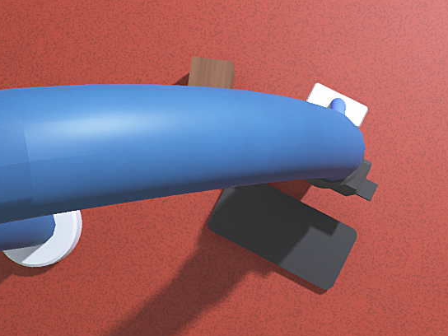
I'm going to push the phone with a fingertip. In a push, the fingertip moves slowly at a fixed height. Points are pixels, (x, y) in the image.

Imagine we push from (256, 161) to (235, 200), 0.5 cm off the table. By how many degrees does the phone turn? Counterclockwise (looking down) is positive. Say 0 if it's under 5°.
21
